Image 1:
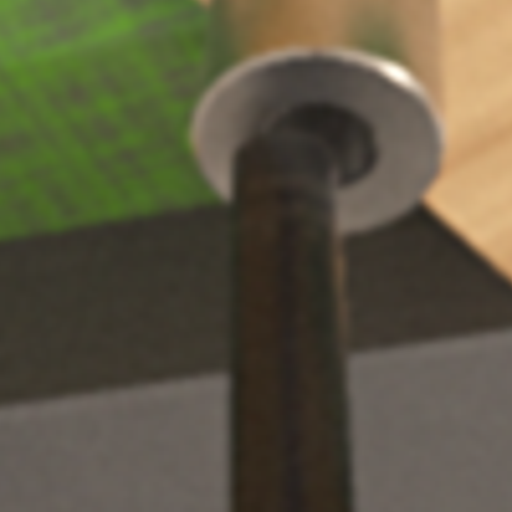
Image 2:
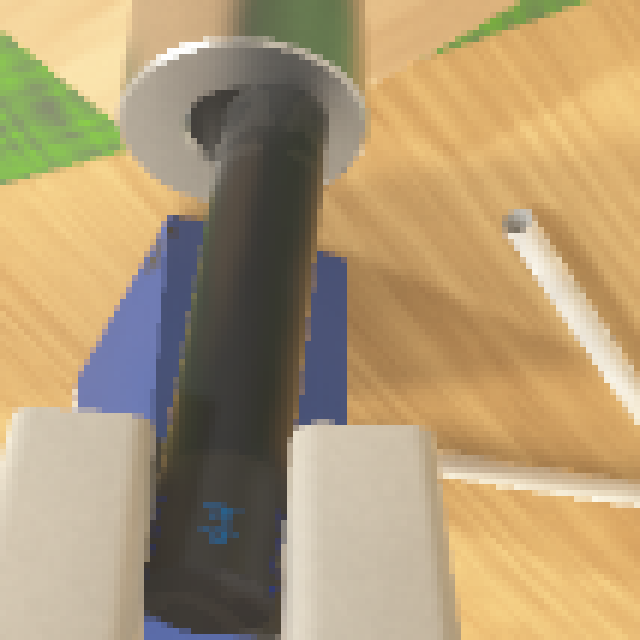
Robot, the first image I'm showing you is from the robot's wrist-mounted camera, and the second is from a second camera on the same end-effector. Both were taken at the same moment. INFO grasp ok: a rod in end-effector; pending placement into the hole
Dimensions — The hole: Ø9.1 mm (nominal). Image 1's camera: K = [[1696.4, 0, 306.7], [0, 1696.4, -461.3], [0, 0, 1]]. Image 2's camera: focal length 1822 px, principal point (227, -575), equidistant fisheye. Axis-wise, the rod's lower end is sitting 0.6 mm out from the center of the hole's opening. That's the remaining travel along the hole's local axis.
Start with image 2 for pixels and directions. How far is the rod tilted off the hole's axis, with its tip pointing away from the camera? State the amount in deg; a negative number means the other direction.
4

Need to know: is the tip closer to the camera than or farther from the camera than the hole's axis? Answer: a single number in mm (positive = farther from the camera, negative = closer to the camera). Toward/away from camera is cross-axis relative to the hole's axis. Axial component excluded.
-1.6

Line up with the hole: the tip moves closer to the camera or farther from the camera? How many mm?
Farther, 1.6 mm

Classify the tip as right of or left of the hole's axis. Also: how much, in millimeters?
Right, 2.9 mm

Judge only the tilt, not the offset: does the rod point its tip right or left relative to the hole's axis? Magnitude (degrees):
Right, 4 deg

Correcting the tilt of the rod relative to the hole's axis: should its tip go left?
Yes
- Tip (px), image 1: (283, 165)
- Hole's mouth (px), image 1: (319, 147)
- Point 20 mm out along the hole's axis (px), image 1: (309, 361)
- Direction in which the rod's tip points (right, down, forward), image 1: [-0.03, -0.51, 0.86]
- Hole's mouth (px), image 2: (242, 129)
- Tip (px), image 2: (277, 122)
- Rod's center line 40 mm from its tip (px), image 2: (220, 510)
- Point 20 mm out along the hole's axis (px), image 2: (232, 315)
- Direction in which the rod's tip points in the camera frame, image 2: [0.12, -0.35, 0.93]
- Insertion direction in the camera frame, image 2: [0.04, -0.42, 0.91]
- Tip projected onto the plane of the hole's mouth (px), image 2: (277, 117)
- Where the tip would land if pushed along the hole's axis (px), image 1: (284, 159)

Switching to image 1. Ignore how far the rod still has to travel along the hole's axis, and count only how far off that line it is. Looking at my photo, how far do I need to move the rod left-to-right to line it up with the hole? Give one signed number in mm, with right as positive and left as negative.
+2.8 mm
